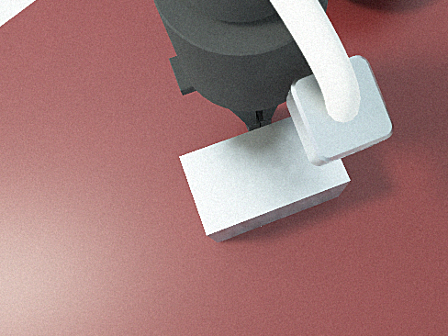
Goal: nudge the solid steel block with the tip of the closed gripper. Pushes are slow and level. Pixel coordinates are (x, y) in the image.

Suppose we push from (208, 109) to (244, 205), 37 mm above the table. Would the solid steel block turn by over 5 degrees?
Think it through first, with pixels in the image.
In the image, it goes mostly down.
The center of mass is at (265, 178). Projected to the push's height, it's at (264, 173).
The push's line passes left of the center of mass.
Pushing down, left of the center of mass, turns it counterclockwise.
Answer: Yes.
